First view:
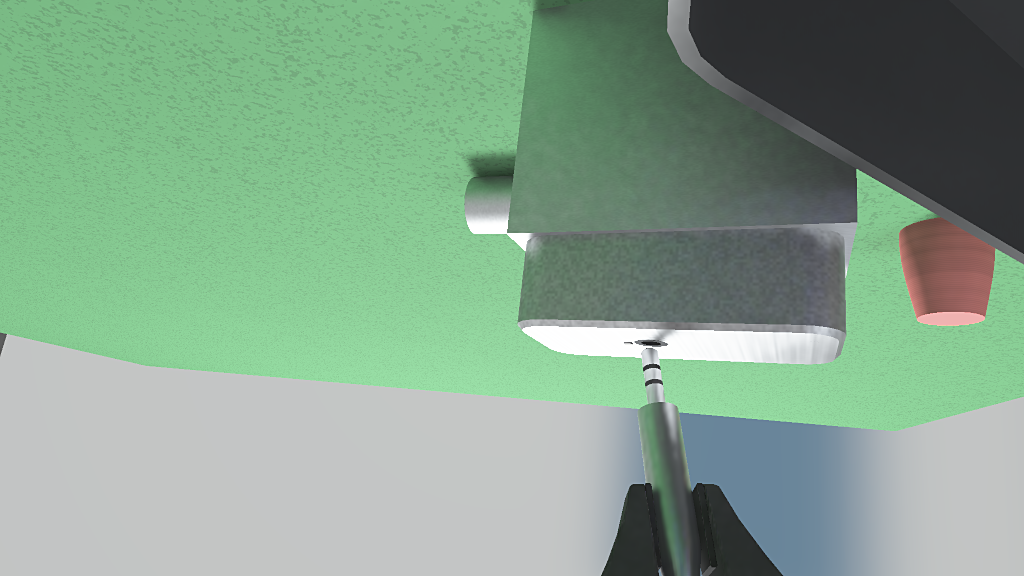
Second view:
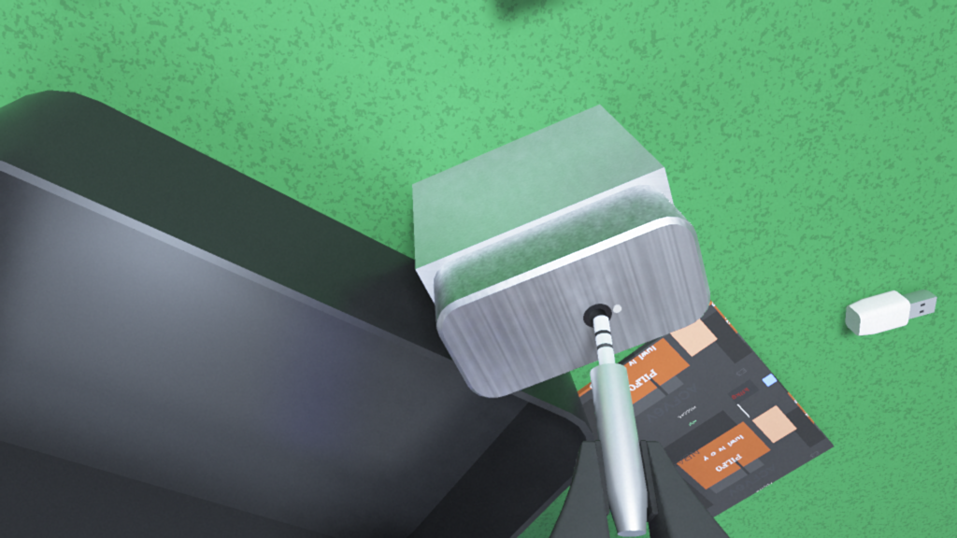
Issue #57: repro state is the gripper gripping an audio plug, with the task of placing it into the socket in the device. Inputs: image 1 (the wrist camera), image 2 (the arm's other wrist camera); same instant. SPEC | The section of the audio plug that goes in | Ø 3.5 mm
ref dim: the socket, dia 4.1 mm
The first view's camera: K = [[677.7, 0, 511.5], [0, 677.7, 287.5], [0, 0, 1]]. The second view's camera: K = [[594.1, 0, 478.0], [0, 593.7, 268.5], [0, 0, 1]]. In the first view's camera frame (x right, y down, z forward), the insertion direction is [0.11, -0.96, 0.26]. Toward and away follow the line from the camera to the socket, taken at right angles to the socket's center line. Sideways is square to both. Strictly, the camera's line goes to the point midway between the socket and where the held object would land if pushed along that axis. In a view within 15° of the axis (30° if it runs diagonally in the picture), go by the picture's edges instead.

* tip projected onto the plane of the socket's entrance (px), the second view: (598, 314)
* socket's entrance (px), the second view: (597, 315)
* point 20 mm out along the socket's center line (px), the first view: (645, 440)
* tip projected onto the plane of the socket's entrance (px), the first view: (649, 343)
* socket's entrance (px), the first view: (651, 343)
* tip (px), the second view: (600, 318)
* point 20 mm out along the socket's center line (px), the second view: (624, 371)
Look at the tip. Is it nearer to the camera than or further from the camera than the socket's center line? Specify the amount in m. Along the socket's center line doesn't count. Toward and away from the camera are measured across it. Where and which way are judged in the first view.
0.000 m
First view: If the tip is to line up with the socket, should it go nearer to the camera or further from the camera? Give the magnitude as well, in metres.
0.000 m
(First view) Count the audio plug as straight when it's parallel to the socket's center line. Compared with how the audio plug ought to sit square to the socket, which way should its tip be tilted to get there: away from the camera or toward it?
Toward it
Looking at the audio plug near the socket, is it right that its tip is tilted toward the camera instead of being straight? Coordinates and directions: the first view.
No
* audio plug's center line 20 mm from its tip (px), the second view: (612, 397)
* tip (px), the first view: (649, 350)
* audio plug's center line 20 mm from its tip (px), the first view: (661, 440)
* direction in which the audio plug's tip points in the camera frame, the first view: [0.00, -0.80, 0.60]
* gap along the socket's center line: 0.002 m
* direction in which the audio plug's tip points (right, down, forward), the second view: [0.00, -0.80, 0.60]
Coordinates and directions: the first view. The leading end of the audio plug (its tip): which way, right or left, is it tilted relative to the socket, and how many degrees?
Left, 10°
